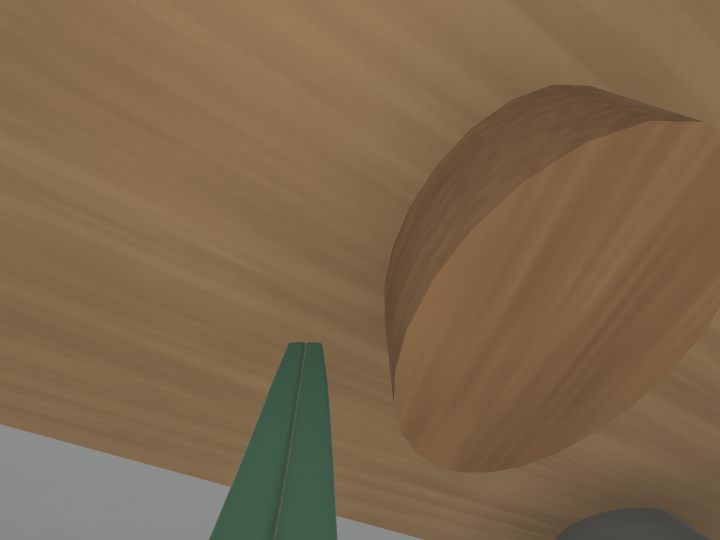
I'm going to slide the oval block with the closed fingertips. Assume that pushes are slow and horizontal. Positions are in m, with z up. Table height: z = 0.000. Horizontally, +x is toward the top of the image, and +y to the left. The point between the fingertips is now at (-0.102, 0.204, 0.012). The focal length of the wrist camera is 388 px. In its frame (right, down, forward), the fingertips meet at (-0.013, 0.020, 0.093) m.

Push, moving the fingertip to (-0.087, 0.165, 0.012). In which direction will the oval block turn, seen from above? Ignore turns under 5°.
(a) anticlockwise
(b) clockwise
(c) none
c

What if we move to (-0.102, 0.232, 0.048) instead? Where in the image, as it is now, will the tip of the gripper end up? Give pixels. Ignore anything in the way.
(111, 513)

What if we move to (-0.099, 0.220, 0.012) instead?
(236, 345)

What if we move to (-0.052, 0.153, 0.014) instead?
(586, 144)
